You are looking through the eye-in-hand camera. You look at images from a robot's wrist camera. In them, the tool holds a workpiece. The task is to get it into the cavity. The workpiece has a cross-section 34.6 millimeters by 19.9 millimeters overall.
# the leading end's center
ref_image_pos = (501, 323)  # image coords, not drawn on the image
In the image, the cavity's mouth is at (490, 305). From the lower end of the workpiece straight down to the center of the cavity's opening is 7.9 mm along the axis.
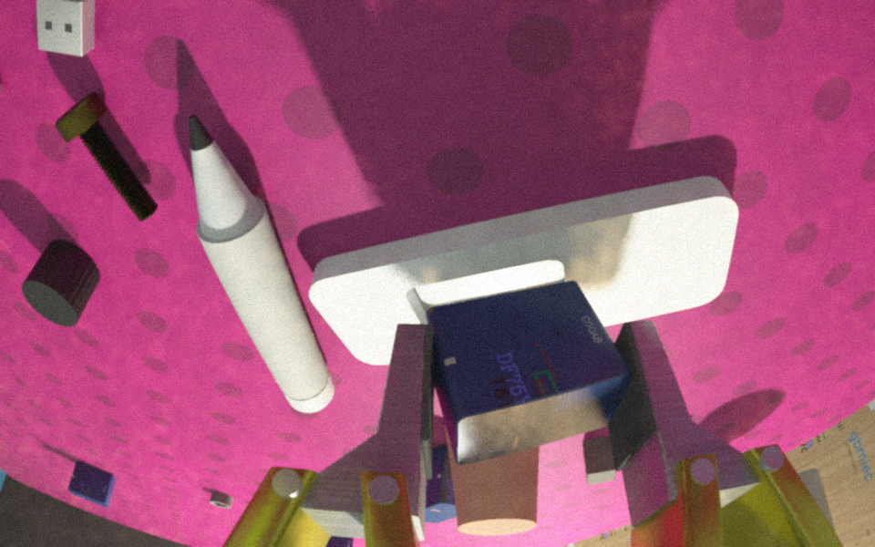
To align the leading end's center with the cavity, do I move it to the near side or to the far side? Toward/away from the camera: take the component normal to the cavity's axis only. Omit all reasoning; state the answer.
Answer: far side
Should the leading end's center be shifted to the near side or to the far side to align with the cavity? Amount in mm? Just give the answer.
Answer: far side, 3 mm
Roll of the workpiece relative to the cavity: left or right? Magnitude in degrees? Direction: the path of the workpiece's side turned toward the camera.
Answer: right, 17°
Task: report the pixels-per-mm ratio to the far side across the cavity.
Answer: 2.6
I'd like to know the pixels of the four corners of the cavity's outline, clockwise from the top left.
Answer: (401, 290), (562, 257), (571, 318), (431, 343)
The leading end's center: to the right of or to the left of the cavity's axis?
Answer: right
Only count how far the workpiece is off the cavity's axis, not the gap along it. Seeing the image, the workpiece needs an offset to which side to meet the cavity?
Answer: The left
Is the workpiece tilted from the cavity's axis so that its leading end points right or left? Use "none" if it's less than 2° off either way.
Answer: left
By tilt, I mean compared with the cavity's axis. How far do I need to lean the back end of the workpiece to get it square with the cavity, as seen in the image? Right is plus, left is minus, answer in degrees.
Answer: -14°
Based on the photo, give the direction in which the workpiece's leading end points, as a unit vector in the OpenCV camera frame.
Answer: [-0.23, -0.65, 0.73]
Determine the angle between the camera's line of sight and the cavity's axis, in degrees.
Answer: 51°
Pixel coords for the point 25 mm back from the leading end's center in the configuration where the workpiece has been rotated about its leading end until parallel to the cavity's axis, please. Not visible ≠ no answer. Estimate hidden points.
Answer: (509, 425)
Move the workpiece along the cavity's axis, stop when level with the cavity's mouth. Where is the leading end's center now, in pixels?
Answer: (499, 297)
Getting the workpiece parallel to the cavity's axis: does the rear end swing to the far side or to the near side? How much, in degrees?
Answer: far side, 3°
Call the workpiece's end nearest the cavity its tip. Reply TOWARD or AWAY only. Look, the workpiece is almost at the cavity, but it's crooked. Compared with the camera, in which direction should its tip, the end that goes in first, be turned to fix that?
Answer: TOWARD
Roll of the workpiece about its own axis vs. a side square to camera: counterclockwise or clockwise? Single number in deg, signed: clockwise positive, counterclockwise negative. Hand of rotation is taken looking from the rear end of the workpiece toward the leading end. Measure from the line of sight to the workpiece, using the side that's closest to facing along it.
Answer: 19
